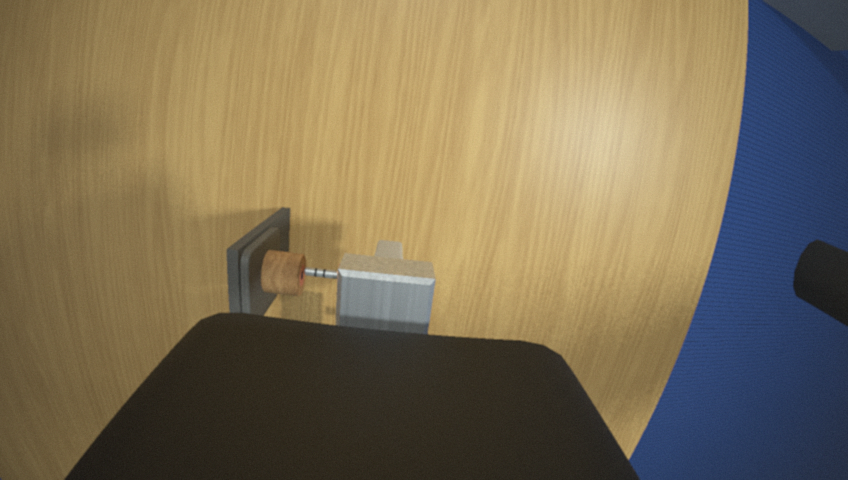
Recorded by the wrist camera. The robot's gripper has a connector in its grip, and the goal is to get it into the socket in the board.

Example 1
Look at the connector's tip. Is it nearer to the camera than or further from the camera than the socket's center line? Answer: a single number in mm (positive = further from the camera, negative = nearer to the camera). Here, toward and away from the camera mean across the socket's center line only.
-2

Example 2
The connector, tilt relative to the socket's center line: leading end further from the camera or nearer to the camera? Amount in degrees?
Unclear from this view: probably between 6° nearer and 22° further. A closer look or another angle would help.

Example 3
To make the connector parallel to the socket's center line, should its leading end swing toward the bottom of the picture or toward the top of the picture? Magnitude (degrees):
0°
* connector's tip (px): (305, 271)
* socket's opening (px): (302, 275)
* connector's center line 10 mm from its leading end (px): (328, 273)
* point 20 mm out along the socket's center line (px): (349, 280)
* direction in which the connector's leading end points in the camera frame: [-0.99, -0.10, -0.08]
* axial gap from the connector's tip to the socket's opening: 1 mm
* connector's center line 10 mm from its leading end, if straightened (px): (328, 273)
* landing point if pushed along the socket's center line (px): (301, 270)
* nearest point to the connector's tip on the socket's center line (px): (305, 275)
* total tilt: 0°
